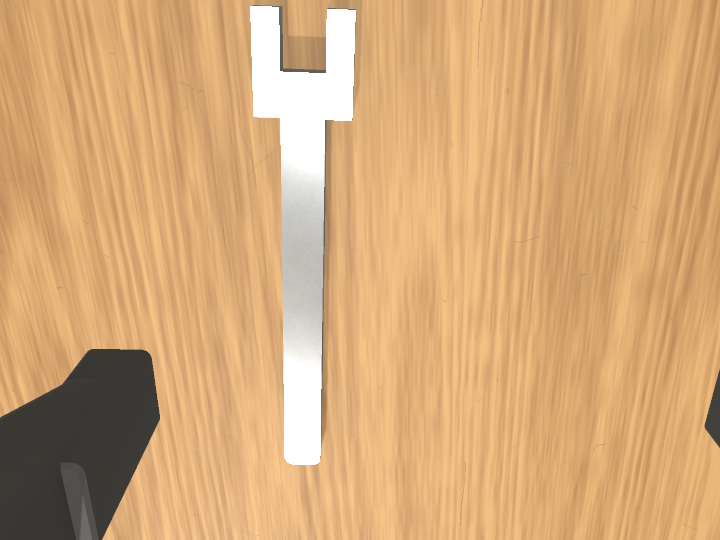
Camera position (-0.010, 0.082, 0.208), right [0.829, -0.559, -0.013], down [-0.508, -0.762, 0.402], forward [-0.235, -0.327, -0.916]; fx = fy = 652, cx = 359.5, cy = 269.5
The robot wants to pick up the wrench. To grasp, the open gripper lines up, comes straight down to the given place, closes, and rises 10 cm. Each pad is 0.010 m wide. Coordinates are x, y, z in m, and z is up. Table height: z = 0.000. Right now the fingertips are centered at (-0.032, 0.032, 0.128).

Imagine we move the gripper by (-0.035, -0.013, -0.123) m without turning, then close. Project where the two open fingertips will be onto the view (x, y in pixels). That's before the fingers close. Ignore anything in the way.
(211, 257) and (450, 260)

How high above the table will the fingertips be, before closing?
0.005 m

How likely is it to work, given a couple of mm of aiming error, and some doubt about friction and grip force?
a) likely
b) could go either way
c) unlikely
a

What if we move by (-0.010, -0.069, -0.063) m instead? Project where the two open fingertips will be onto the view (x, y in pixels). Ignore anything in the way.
(364, 453) and (662, 457)

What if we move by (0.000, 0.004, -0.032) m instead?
(193, 276) and (621, 281)

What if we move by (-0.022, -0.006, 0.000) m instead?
(76, 477) and (591, 485)
